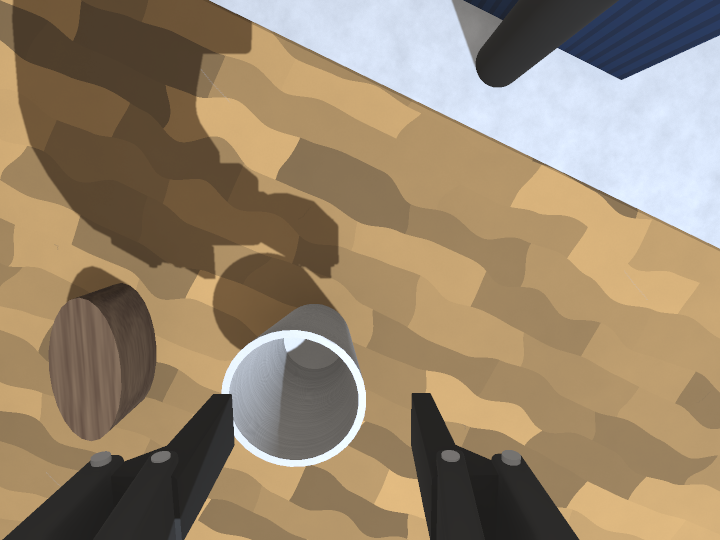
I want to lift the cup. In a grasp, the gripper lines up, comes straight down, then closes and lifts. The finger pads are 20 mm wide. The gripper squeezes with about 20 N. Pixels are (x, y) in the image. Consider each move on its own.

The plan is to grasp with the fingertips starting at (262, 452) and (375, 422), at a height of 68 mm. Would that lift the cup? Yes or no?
No

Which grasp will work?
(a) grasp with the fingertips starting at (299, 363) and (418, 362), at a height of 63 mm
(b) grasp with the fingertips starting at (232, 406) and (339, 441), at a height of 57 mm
(a)
